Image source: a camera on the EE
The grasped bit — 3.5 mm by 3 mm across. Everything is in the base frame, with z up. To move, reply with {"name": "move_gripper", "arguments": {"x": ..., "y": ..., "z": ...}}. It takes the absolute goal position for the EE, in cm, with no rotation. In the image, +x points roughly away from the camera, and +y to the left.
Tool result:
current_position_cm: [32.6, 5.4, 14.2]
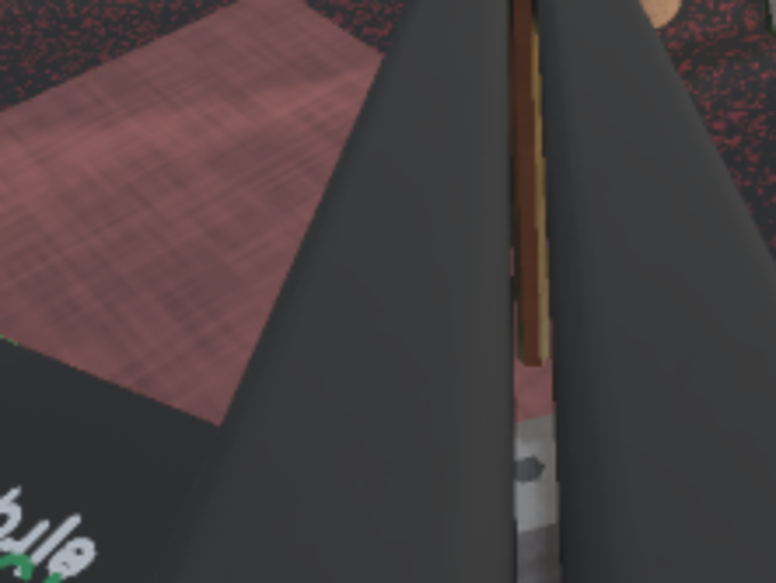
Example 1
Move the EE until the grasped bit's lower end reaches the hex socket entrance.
{"name": "move_gripper", "arguments": {"x": 32.9, "y": 5.7, "z": 12.5}}

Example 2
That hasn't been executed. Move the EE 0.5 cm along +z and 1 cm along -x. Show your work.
Now at [32.6, 5.4, 14.2]
Move by [-1.0, 0.0, 0.5]
x: 32.6 - 1.0 = 31.6
y: 5.4 + 0.0 = 5.4
z: 14.2 + 0.5 = 14.7
Answer: {"name": "move_gripper", "arguments": {"x": 31.6, "y": 5.4, "z": 14.7}}
